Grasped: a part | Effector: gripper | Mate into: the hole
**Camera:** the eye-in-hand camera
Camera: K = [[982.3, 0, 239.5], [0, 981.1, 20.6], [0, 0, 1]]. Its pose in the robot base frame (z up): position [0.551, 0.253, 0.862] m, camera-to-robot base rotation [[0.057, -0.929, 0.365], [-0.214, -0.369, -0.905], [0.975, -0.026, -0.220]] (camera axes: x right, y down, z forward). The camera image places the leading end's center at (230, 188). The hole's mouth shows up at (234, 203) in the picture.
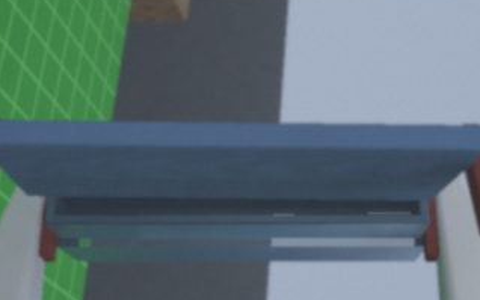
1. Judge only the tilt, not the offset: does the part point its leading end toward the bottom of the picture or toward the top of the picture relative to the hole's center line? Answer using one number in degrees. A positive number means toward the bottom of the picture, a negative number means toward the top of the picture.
-1
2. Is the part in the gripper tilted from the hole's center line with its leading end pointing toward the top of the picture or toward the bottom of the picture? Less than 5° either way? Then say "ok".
ok
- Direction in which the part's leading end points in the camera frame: [-0.02, 0.35, 0.94]
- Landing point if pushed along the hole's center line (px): (236, 210)
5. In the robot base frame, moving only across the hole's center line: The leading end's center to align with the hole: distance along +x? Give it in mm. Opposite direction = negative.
1.2
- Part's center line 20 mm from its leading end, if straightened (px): (221, 160)
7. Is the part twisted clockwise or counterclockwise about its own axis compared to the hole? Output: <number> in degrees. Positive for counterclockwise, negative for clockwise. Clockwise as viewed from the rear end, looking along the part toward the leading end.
0
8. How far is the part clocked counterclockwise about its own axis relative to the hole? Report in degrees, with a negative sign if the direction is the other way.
0
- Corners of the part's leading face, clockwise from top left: (29, 176), (429, 181), (430, 200), (27, 196)
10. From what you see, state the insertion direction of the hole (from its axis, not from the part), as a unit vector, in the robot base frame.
[0.00, -0.99, -0.16]
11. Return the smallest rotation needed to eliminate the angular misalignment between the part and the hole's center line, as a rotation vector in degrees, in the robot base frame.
[-5, 0, -1]
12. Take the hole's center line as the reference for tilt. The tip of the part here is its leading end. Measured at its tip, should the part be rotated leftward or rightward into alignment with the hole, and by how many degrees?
Rightward, 4°
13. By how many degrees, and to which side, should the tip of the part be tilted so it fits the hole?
4° to the right
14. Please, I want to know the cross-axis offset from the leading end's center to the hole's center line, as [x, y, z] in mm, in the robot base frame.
[1.2, 0.1, -0.4]
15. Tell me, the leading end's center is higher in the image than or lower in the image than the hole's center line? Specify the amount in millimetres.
1.2 mm lower
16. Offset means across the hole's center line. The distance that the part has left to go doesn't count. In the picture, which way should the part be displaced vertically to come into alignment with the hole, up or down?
Up
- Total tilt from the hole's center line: 5°
